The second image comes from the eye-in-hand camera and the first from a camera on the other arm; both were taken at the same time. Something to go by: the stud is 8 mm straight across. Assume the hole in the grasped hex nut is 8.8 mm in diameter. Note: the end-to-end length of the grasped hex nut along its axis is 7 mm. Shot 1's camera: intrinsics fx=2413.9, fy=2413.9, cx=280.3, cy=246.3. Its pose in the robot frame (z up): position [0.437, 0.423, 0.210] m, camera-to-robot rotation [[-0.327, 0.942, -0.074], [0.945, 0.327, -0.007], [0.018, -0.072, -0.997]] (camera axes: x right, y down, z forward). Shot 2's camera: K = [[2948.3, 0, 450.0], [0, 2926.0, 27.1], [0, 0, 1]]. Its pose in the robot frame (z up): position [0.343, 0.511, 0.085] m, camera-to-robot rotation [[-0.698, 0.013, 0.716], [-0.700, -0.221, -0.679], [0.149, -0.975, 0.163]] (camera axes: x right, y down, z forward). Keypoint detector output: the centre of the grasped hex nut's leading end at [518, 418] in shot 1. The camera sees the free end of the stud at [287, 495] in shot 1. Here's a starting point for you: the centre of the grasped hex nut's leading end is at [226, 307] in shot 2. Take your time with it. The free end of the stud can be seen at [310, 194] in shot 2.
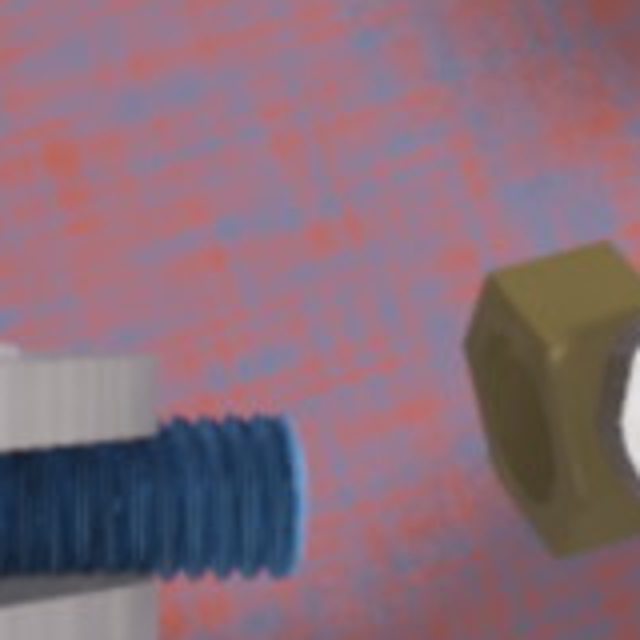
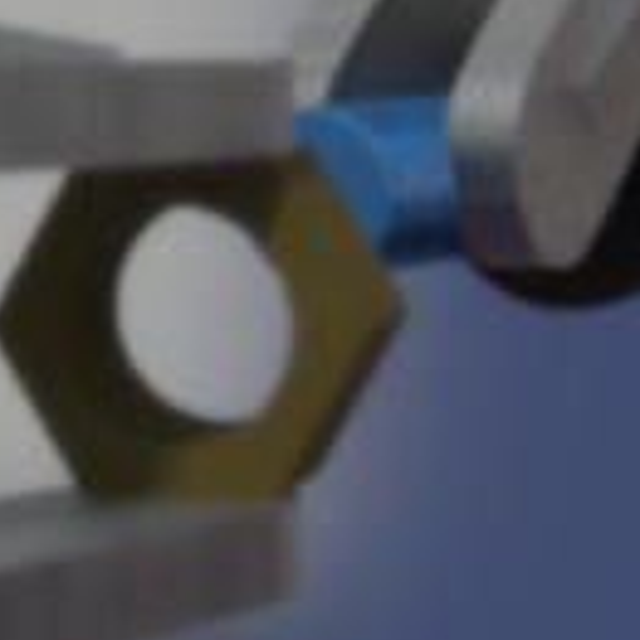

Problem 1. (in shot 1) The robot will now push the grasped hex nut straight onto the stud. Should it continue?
Not yet. Tilt the grasped hex nut's tail end 14° down in the image, pivoting on its leading end. Move the grasped hex nut 3.5 mm down in the image and 3.3 mm towards the camera. Then guide it straight on.
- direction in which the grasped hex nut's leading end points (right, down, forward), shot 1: [-0.94, 0.25, -0.23]
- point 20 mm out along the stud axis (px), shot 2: [50, 228]
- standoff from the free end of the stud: 12.6 mm
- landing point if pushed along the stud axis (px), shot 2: [376, 278]
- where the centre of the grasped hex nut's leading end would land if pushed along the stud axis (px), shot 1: [269, 422]
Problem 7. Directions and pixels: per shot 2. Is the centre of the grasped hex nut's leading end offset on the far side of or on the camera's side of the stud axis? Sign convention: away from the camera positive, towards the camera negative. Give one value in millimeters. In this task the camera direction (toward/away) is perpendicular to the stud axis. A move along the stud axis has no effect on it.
-2.5
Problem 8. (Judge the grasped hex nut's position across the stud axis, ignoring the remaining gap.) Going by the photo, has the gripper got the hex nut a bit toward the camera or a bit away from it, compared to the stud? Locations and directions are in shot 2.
A bit toward the camera, 2.5 mm.
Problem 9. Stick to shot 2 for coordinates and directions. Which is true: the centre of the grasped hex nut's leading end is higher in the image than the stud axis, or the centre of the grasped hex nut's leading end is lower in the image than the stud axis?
lower
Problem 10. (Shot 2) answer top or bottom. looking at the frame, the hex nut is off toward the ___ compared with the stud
bottom
